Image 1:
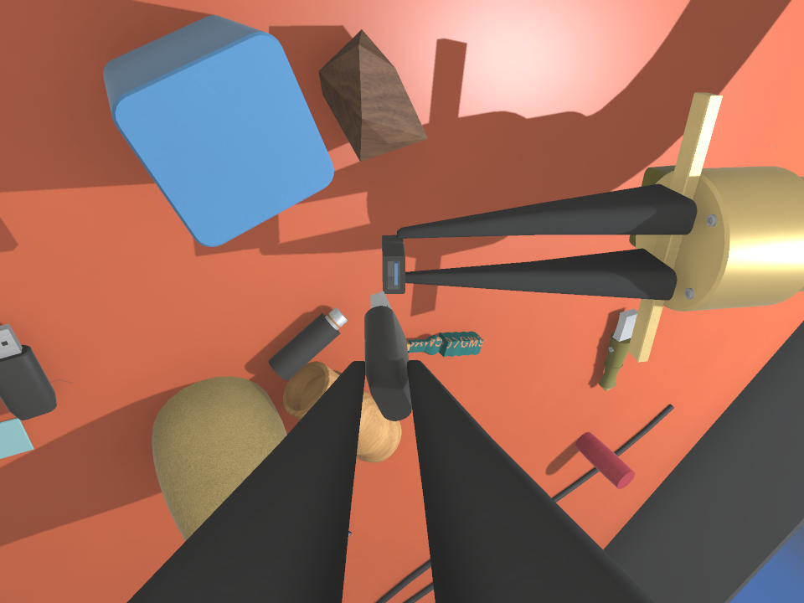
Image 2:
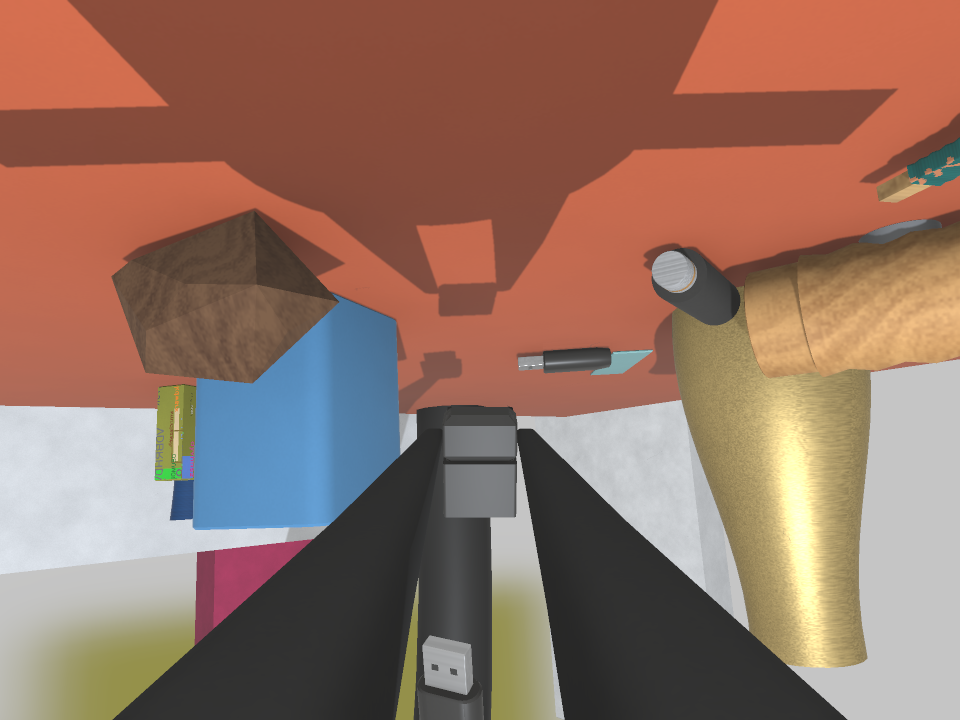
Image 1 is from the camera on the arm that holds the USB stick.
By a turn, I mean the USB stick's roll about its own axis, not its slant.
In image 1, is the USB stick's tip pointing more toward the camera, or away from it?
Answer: away
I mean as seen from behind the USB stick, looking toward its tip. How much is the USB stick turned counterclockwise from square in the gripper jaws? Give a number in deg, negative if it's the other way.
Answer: +21
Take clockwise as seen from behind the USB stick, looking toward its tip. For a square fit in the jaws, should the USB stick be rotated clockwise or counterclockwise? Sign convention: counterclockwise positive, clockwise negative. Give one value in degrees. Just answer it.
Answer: -21
